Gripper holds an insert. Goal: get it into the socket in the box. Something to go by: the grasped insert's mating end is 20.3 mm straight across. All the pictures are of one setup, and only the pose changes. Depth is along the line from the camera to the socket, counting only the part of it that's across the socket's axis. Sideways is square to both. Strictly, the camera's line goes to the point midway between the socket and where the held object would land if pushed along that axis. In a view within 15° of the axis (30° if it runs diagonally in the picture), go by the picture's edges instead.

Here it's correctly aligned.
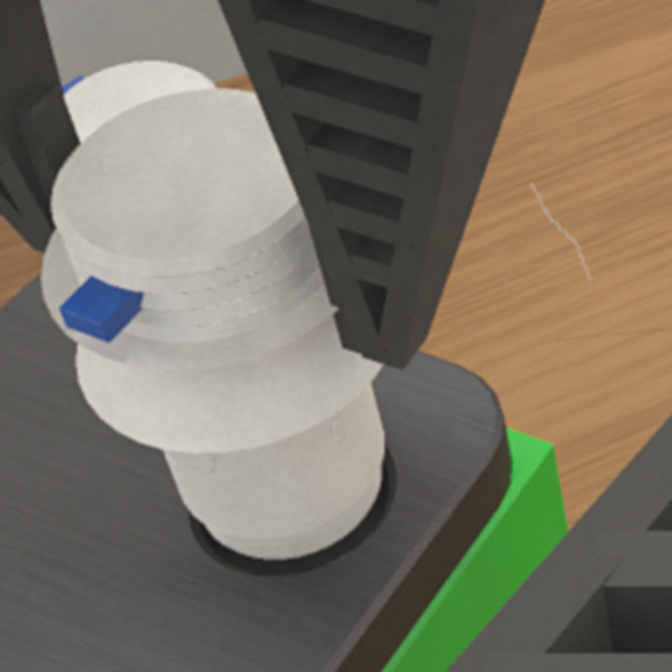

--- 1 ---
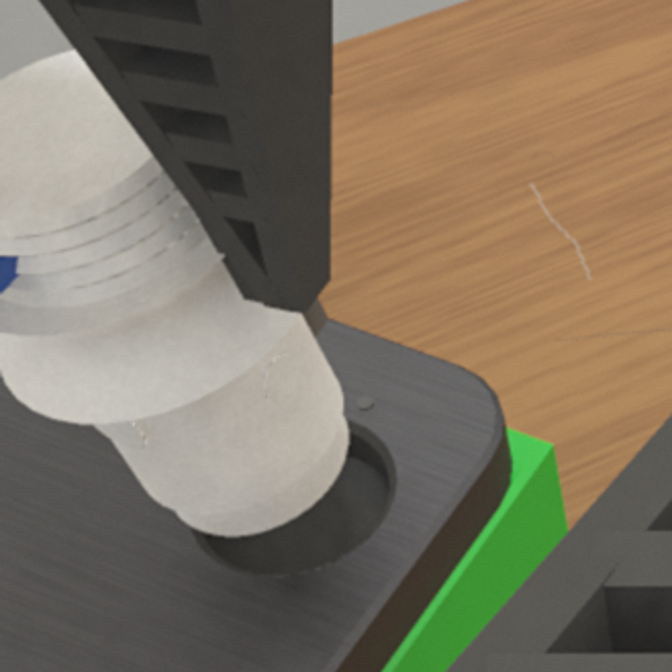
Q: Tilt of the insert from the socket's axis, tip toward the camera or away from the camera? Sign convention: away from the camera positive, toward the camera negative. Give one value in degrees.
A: -4.6

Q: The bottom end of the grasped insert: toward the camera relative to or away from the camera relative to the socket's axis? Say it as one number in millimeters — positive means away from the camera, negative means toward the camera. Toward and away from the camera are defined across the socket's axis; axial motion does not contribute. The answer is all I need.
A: -2

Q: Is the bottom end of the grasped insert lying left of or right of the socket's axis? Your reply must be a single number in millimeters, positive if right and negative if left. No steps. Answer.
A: -2

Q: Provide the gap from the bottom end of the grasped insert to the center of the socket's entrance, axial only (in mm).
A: 9 mm

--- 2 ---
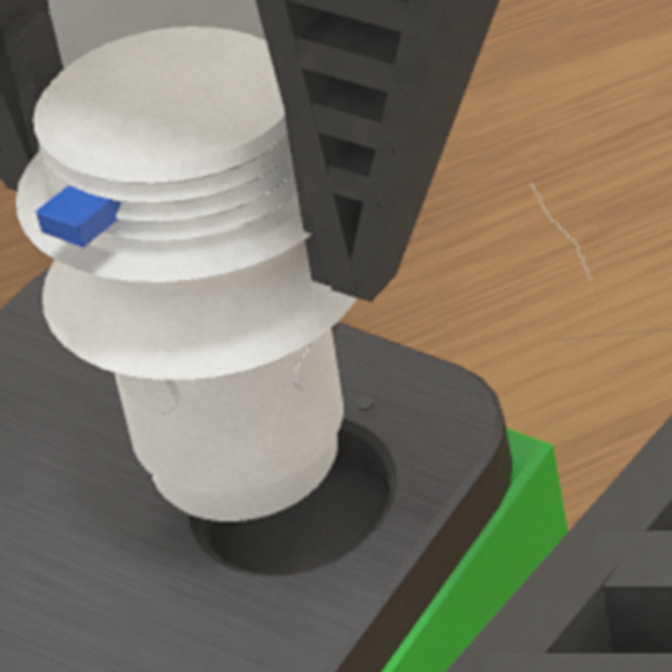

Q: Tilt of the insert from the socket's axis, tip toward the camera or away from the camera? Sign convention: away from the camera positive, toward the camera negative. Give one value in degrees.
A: -5.3

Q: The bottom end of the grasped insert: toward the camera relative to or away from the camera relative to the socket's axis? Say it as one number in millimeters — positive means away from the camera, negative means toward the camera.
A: 4

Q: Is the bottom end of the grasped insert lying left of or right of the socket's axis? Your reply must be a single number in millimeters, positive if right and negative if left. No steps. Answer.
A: -4

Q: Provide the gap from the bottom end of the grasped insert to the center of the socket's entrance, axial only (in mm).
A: 4 mm

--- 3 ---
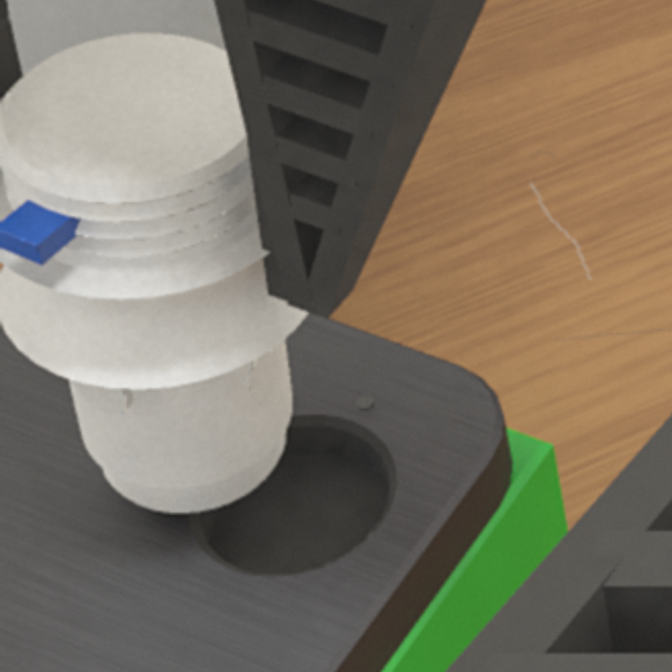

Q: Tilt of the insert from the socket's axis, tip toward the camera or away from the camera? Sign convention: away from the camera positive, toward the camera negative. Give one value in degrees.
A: -0.5

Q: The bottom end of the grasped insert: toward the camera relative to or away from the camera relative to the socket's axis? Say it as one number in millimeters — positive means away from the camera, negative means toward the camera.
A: 10

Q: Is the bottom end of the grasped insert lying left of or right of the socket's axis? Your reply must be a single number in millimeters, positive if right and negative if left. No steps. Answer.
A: -9

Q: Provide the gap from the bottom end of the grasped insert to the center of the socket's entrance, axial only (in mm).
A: 2 mm

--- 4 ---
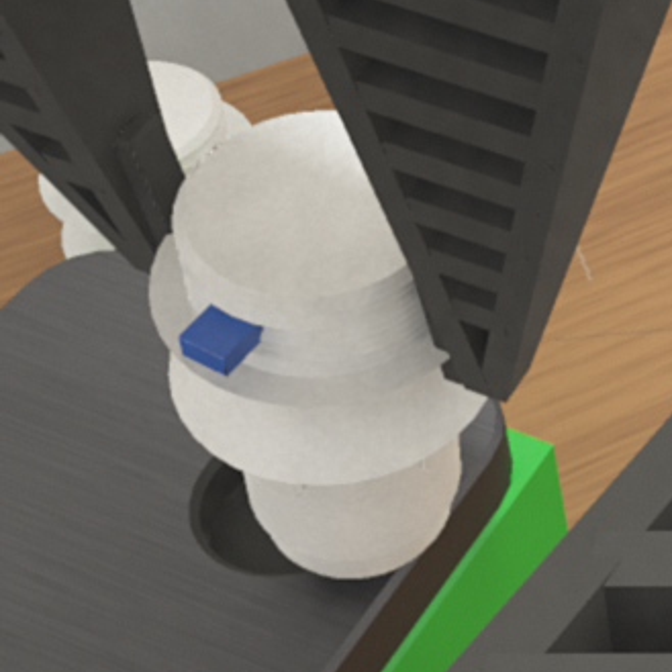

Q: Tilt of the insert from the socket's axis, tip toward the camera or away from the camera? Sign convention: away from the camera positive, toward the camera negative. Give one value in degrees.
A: 4.4

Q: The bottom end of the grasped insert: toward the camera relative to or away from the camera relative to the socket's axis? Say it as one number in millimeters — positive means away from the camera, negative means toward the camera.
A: -7

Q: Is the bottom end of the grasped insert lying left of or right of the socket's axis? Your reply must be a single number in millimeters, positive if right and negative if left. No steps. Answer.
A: 7

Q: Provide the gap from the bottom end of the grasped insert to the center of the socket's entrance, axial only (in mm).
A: 3 mm

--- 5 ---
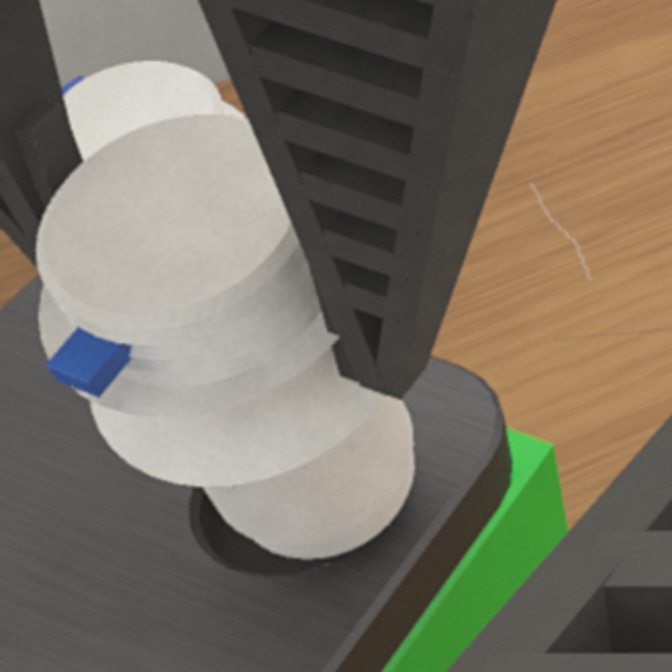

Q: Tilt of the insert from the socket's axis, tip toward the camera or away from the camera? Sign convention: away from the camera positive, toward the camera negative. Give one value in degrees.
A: 4.5

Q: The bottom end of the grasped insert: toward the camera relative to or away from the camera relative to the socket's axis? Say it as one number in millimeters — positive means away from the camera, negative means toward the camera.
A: -2

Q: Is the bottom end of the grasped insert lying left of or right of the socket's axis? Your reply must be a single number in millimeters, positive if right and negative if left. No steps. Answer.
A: 4

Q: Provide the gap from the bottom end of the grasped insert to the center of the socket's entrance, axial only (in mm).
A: 2 mm

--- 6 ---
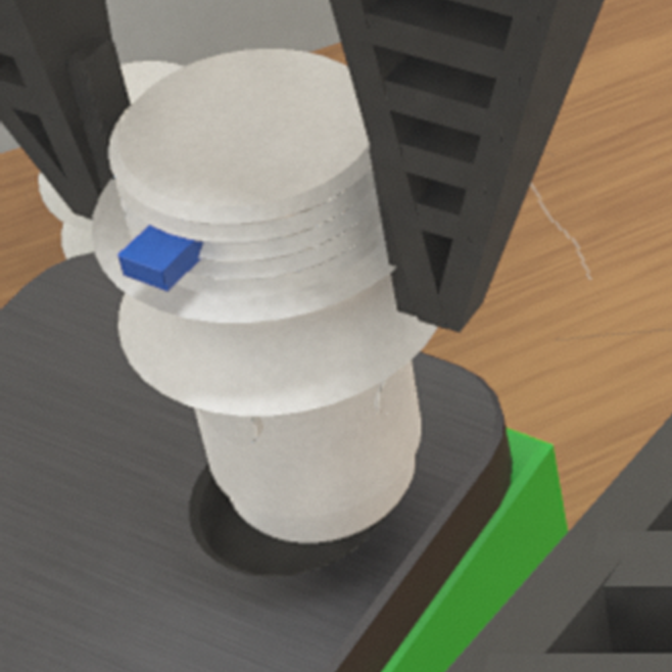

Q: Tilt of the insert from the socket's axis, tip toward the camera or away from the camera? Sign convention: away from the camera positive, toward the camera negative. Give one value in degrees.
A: -2.4

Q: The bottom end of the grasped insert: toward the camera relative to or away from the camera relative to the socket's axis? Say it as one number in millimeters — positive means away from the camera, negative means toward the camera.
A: -4

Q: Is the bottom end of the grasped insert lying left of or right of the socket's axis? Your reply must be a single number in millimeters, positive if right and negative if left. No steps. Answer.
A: 4

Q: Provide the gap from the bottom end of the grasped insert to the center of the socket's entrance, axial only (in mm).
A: 6 mm
